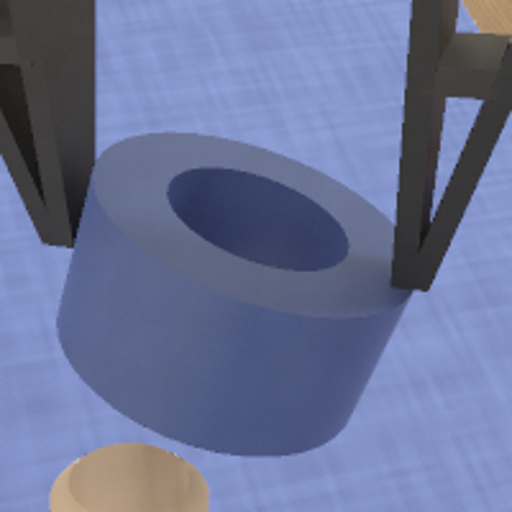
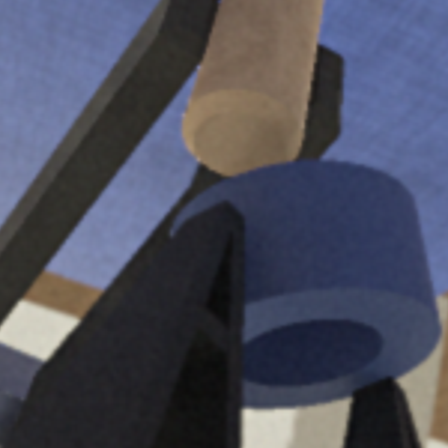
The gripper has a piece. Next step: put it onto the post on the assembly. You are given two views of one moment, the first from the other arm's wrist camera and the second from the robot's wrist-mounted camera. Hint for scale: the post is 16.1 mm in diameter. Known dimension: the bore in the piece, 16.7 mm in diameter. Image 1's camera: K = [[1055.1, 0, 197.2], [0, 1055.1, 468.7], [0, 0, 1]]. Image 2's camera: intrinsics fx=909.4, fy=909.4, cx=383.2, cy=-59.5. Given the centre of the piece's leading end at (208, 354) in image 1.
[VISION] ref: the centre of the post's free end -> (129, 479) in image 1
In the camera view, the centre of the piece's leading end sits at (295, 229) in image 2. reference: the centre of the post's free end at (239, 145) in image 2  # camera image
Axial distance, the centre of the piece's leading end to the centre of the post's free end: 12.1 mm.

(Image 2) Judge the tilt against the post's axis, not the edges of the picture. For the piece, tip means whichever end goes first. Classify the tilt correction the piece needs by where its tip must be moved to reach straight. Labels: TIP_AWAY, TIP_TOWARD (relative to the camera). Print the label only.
TIP_AWAY
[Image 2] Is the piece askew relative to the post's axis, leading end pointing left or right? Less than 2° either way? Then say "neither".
left
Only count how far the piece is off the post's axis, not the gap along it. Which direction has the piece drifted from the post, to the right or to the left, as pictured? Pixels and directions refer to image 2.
It has drifted to the right.
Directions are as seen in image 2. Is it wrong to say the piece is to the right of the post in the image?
No
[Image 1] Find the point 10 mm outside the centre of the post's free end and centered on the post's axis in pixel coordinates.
(125, 398)
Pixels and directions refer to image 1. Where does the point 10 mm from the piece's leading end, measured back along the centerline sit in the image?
(240, 266)
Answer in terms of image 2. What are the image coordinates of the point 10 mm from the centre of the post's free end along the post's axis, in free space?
(225, 204)
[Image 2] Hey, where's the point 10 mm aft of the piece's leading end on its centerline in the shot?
(303, 309)
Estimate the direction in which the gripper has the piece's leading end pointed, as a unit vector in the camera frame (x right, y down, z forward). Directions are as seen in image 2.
[-0.16, -0.68, 0.72]
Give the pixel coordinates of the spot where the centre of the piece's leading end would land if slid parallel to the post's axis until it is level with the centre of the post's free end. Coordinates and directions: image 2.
(306, 156)
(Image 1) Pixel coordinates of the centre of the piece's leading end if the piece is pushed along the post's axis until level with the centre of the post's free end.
(206, 453)
